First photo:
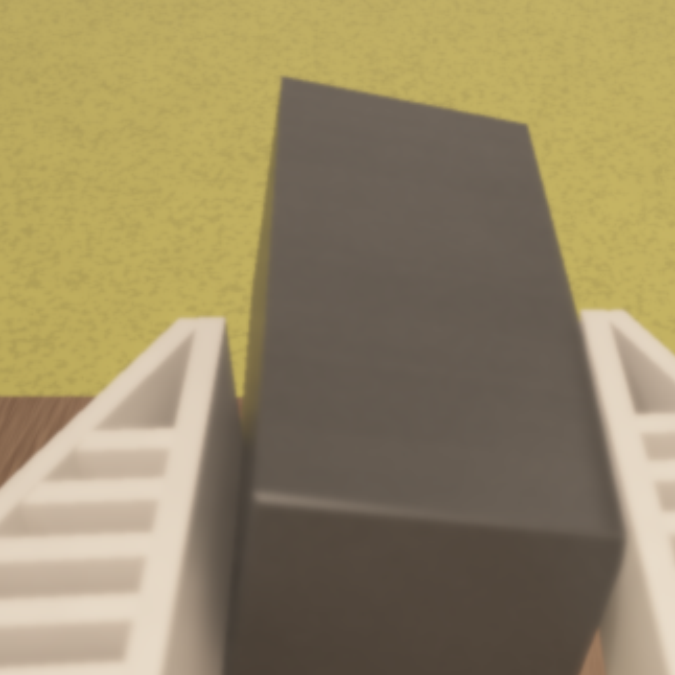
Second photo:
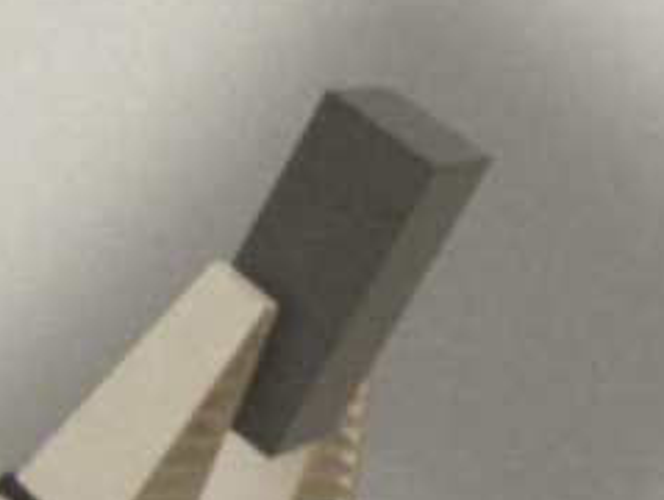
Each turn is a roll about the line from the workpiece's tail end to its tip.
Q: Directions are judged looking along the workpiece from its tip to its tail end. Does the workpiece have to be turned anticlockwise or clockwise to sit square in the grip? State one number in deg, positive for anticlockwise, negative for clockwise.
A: -12

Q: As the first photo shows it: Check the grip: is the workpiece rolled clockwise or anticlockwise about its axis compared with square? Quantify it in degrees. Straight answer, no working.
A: 12 deg clockwise

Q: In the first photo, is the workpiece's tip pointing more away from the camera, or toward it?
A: away
